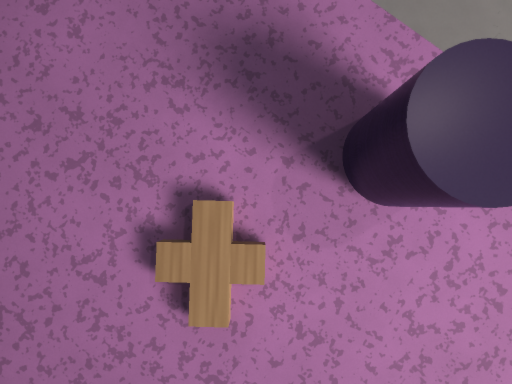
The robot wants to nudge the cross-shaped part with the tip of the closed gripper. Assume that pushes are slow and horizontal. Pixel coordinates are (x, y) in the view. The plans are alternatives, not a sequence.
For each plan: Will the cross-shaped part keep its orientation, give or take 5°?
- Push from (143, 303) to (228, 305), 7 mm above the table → No.
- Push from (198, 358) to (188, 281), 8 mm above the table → No.
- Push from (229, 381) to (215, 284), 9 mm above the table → Yes.
